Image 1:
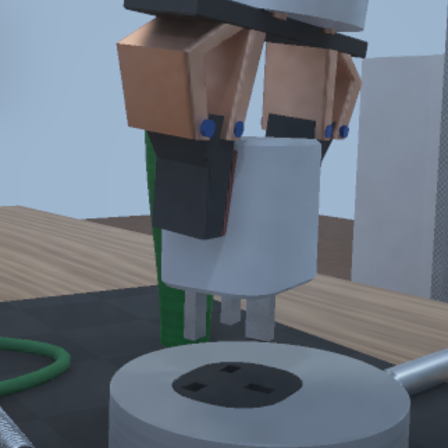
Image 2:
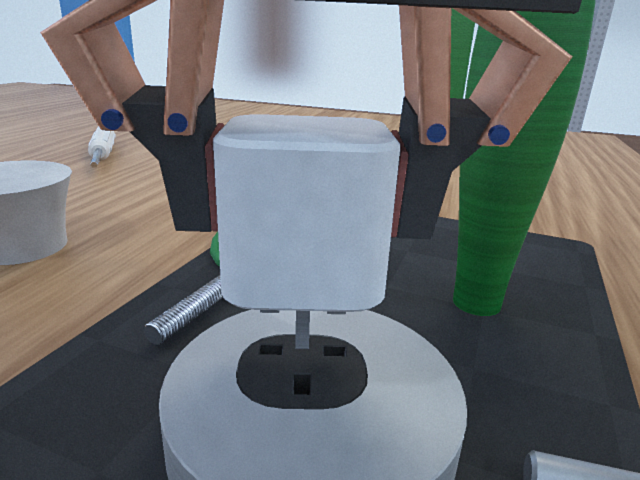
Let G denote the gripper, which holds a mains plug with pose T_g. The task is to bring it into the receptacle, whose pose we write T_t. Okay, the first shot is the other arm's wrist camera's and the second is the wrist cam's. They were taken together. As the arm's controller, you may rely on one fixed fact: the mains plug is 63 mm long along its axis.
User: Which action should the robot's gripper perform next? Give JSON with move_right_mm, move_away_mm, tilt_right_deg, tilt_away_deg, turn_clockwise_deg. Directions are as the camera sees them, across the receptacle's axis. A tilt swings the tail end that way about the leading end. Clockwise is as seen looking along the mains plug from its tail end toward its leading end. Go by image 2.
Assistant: {"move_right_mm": 0.3, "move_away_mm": -0.2, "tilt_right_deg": 0, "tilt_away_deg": 0, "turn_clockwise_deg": 0}

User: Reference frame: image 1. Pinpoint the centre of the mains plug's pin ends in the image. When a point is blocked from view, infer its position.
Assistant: (238, 335)

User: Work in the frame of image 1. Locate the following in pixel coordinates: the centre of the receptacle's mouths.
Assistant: (238, 382)

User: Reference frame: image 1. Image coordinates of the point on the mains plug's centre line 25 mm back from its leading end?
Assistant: (241, 257)

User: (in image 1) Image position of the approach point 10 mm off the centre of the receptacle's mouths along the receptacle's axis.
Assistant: (239, 352)

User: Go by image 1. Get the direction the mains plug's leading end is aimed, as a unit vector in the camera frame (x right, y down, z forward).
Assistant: [-0.03, 1.00, 0.09]

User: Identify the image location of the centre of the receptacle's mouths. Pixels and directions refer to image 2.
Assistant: (302, 367)

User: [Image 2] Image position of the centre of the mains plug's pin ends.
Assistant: (302, 327)

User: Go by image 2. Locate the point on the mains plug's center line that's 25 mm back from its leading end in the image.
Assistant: (304, 256)

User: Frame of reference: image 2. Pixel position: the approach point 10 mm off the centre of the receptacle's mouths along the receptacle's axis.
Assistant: (303, 342)

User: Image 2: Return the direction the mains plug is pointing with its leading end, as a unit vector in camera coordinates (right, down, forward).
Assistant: [-0.04, 0.91, 0.41]

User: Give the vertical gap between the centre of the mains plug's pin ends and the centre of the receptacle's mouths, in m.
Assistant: 0.0156 m

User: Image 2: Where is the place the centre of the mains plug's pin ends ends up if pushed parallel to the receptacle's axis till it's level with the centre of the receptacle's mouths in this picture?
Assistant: (301, 367)

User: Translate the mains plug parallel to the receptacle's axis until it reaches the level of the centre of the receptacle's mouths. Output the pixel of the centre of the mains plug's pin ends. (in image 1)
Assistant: (236, 383)
